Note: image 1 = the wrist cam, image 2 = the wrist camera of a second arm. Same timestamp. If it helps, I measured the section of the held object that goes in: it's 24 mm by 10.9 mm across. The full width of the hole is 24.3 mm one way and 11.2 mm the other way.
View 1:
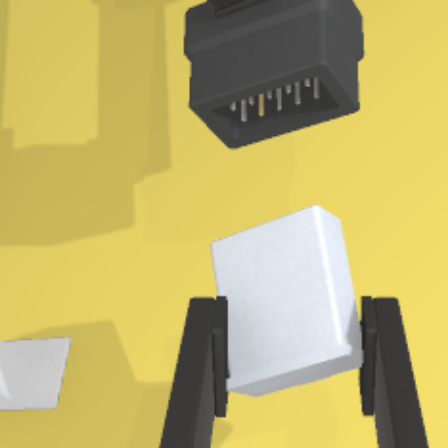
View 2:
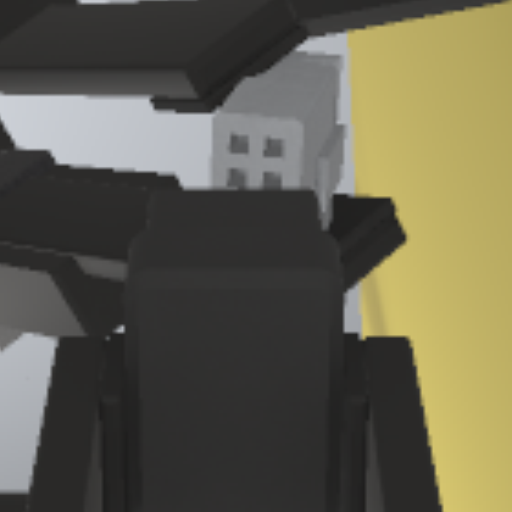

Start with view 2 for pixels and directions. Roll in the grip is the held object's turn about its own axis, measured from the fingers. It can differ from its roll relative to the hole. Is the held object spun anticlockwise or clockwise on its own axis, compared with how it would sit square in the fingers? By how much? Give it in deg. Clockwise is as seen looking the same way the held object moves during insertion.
Anticlockwise, 28 degrees

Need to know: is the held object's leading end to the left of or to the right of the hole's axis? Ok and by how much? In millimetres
Right, 2.3 mm

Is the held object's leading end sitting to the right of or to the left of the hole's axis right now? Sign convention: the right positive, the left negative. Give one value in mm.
2.3

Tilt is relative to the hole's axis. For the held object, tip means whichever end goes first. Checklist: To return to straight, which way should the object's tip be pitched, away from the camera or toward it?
The tip should be pitched 4° away from the camera.

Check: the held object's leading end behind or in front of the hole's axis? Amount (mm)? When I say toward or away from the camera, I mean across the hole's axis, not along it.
In front, 1.3 mm

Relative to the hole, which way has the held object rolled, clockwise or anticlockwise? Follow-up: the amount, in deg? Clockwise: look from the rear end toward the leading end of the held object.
Anticlockwise, 2 degrees

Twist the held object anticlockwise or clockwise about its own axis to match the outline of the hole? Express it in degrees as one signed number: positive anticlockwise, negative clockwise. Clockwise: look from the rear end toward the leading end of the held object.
-2
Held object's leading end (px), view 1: (274, 231)
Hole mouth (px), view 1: (274, 109)
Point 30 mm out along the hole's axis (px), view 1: (275, 239)
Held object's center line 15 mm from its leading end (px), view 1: (287, 304)
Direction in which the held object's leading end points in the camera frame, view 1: [-0.17, -0.95, 0.28]
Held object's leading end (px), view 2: (252, 213)
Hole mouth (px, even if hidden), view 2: (234, 320)
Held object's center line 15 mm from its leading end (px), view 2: (274, 176)
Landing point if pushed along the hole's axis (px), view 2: (254, 309)
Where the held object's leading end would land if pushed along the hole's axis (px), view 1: (274, 117)
